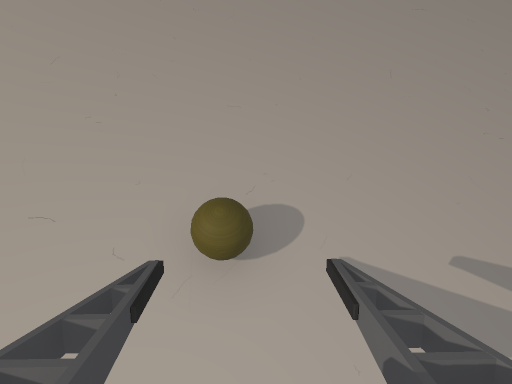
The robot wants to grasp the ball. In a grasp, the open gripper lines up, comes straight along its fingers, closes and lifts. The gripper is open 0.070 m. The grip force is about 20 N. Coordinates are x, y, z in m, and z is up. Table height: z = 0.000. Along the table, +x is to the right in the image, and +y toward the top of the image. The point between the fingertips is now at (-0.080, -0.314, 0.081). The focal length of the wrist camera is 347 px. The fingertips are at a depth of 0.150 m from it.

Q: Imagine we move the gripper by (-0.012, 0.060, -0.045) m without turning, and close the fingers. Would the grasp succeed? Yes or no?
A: No

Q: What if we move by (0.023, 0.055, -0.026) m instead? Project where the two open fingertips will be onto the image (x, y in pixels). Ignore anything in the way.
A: (227, 201) and (345, 200)

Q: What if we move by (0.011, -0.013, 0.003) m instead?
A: (184, 293) and (358, 291)

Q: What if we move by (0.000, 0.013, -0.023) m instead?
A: (176, 263) and (314, 262)

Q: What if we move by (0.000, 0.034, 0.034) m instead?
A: (162, 153) and (330, 153)

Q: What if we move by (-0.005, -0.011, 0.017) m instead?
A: (135, 272) and (324, 270)

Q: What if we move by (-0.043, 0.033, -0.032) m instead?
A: (107, 238) and (232, 237)

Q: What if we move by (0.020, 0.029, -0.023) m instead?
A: (218, 236) and (347, 235)

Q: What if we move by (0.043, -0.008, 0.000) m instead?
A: (265, 284) and (430, 282)
